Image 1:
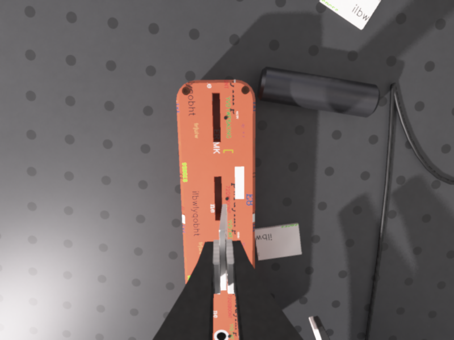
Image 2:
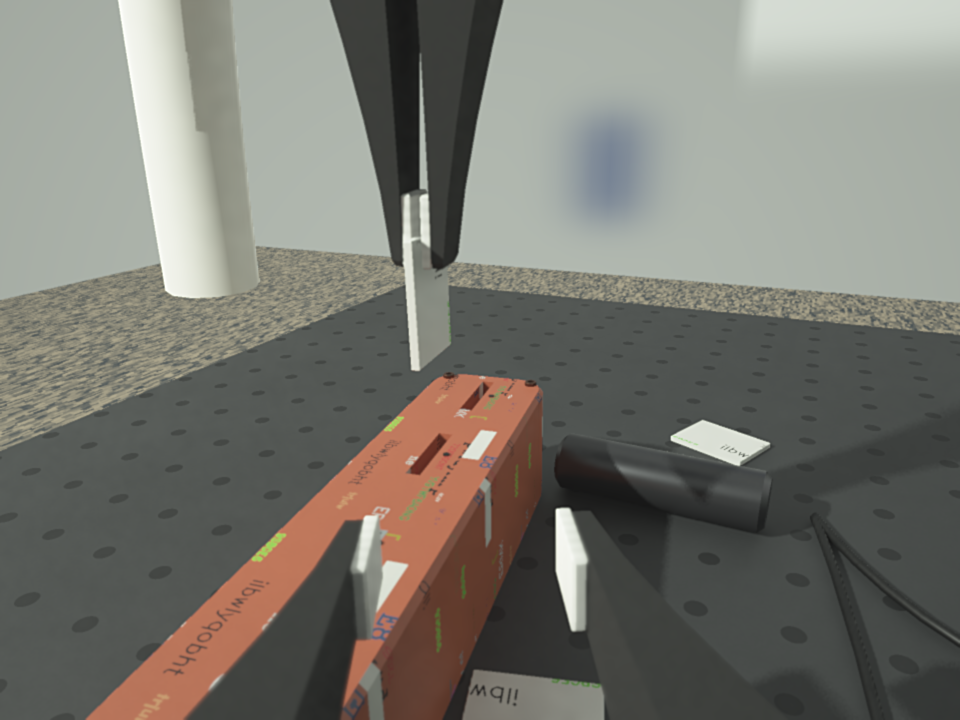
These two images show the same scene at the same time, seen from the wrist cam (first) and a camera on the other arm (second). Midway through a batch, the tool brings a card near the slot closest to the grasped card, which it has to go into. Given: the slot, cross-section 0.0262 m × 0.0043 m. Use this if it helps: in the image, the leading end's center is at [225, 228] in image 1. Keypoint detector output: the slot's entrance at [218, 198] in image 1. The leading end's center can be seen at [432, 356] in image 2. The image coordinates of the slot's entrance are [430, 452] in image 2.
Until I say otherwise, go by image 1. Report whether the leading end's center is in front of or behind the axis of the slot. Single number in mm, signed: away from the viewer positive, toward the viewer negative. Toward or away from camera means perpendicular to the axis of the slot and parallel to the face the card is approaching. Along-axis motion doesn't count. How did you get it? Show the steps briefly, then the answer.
Image 1: leading end at [225, 228], slot at [218, 198]
Image 2: leading end at [432, 356], slot at [430, 452]
Let g be the gap along the axis, d the offset away from image 1's camera, and s the offset to the right in image 1
s ≈ 4.2 mm
In image 1 it looks 13.6 mm out along the axis: 0.3 g + 0.95 d - 0.04 s = 13.6
In image 2 it looks 25.1 mm out along the axis: 0.89 g - 0.41 d - 0.2 s = 25.1
Solving: g = 31.3 mm, d = 4.6 mm
Answer: 4.6
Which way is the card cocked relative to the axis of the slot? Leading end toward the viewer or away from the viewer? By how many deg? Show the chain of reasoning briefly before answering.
If it were straight, the card would be seen about 23° from end-on
It's seen about 21° from end-on
Its tail end leans 23 - 21 = 2° toward the viewer, so its leading end points away from the viewer
Answer: Away, 2°
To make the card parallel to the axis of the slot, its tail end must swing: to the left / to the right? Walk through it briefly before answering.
Leading end at [225, 228]
30 mm back along its center line: [223, 258]
If it were straight, that would be at [225, 260]
The difference has a component of 2.4 px to the left
At about 2.68 px/mm, that's 2.4 / 2.68 = 0.9 mm
Its tail end leans asin(0.9 / 30) = 2° that way, so its leading end points to the right
Answer: Right
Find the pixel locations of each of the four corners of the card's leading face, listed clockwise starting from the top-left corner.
[222, 204], [226, 203], [228, 252], [223, 252]
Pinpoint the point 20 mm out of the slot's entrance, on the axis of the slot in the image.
[217, 210]
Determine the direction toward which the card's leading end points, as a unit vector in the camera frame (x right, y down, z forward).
[0.02, -0.19, 0.98]
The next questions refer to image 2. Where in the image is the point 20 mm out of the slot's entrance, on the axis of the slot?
[427, 388]
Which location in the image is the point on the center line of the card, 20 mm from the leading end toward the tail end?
[428, 282]
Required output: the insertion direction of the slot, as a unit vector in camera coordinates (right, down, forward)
[0.02, 0.94, 0.33]
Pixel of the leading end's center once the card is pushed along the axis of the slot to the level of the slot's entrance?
[436, 462]
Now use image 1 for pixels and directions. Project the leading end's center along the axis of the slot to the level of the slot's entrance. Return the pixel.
[225, 207]
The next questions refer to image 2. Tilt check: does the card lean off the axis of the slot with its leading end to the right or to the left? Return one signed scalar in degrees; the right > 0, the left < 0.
1
